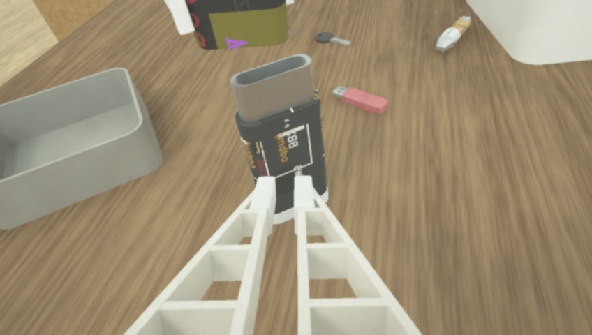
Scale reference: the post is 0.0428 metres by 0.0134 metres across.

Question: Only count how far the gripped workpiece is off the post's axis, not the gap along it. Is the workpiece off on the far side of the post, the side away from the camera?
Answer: Yes
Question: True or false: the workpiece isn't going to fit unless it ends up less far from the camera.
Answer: True
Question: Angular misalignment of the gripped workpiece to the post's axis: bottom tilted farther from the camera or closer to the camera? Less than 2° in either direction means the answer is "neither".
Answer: farther
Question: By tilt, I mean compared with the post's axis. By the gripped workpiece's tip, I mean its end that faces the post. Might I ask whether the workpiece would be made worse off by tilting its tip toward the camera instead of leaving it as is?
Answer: No
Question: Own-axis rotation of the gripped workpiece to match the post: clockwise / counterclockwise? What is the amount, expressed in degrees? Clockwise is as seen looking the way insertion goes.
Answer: counterclockwise, 24°
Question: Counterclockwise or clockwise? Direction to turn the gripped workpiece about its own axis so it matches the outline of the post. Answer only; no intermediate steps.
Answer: counterclockwise
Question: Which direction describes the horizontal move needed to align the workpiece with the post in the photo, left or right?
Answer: Right
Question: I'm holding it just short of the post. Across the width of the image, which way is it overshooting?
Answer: To the left.
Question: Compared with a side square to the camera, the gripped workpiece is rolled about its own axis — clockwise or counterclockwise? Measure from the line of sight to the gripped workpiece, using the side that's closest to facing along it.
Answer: clockwise
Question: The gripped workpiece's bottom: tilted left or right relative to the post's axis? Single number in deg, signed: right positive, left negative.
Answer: -2
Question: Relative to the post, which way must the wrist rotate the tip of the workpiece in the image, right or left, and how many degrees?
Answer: Right, 2 degrees
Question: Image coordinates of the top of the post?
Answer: (271, 69)
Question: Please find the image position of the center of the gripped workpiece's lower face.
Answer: (243, 38)
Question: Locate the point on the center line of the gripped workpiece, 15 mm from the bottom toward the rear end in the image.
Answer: (237, 9)
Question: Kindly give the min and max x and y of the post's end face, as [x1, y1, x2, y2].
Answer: [230, 54, 310, 87]
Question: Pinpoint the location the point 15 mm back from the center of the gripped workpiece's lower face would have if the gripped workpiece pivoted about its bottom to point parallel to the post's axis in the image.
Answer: (236, 8)
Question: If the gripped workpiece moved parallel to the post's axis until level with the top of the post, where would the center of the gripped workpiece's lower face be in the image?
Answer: (248, 62)
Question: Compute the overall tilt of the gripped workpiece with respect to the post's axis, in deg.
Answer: 4°
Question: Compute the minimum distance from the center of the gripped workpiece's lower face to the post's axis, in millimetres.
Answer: 15.9 mm
